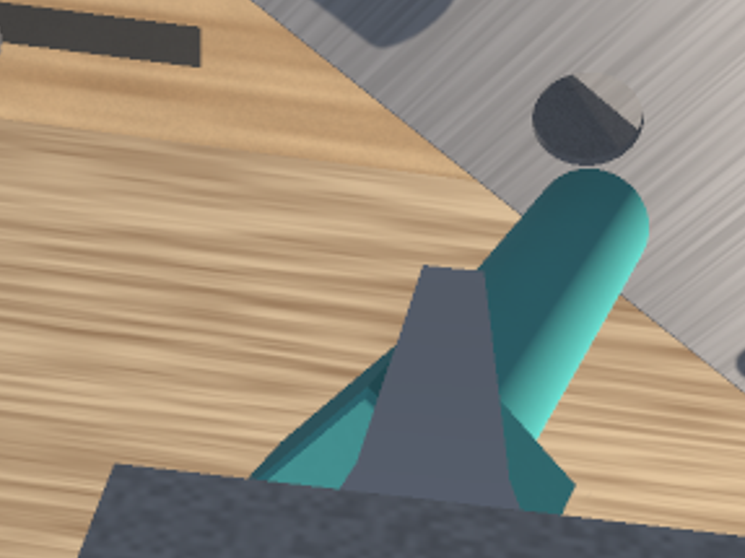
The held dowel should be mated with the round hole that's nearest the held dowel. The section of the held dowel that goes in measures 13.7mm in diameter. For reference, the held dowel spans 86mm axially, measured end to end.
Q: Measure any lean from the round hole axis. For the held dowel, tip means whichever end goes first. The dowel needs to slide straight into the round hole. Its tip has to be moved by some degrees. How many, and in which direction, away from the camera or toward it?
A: 20 degrees, toward the camera.

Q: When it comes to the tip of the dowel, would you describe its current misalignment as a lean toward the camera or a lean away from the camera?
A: Away

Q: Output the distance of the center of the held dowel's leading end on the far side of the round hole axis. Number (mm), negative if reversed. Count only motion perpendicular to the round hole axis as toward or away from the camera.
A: 1.8

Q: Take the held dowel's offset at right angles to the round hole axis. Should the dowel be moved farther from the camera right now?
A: No

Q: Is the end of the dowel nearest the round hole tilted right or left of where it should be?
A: right

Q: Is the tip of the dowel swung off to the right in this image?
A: Yes.

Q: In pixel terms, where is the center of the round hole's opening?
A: (587, 119)

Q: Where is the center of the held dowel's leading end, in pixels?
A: (591, 224)

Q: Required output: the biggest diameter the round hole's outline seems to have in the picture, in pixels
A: 111 px

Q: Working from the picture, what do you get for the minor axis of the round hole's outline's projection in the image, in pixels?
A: 93 px

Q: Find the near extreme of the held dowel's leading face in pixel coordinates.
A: (592, 168)

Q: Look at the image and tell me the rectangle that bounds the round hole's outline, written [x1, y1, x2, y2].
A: [532, 72, 643, 165]

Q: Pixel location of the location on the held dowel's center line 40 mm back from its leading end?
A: (512, 336)

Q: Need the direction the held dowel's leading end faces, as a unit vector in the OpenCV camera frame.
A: [0.32, -0.24, 0.91]

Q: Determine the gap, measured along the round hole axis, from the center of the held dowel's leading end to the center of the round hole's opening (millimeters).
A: 20.7 mm

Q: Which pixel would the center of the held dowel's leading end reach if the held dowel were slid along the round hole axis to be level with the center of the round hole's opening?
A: (586, 131)
